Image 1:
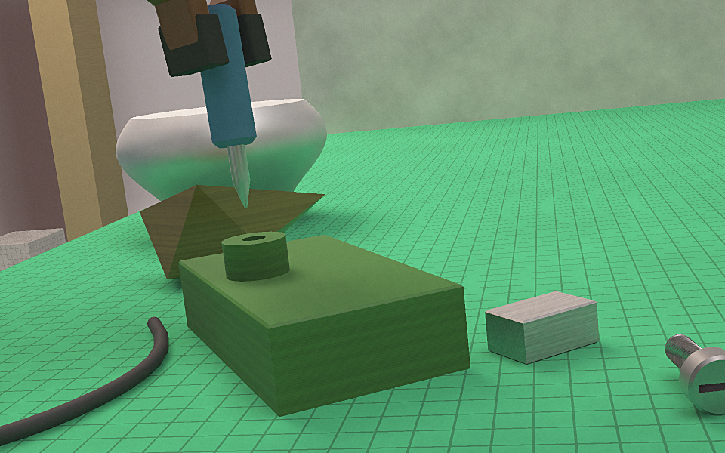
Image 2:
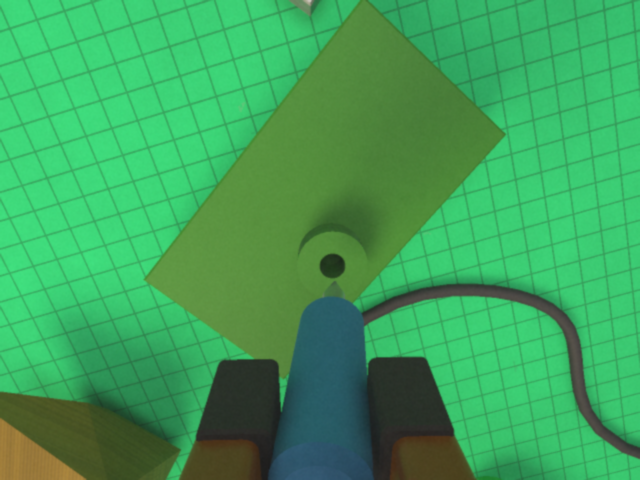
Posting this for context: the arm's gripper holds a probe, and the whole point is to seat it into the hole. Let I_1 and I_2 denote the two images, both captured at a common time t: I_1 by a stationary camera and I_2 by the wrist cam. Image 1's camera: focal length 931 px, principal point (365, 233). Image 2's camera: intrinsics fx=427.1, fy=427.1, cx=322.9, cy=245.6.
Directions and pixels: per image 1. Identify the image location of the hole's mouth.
(253, 238)
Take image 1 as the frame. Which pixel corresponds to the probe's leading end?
(245, 207)
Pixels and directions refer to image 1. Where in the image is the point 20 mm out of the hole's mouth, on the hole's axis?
(246, 179)
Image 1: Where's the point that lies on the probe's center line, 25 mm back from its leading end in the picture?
(233, 132)
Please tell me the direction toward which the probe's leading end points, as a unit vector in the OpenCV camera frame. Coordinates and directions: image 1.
[0.16, 0.99, 0.06]
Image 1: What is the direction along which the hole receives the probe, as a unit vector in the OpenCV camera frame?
[0.10, 0.98, 0.18]
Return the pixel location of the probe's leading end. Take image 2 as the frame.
(334, 282)
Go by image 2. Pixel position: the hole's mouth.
(332, 266)
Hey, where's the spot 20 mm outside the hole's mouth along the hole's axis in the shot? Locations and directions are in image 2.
(336, 289)
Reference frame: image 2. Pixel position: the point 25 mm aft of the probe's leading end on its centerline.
(331, 330)
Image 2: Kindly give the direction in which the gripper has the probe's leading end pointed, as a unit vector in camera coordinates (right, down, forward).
[0.06, -0.36, 0.93]
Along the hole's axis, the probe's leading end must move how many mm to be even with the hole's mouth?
10.5 mm
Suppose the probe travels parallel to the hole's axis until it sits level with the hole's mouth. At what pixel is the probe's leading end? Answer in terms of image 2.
(333, 270)
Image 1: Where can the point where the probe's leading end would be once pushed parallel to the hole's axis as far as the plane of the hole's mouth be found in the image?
(249, 238)
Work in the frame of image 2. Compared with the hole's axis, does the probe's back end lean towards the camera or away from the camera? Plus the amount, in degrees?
5° away
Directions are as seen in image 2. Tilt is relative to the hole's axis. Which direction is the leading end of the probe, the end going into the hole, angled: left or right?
right
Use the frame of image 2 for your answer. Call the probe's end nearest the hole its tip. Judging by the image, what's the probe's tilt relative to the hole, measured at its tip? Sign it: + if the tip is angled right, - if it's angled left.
6°
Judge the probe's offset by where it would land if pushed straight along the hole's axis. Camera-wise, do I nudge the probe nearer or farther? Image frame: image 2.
nearer
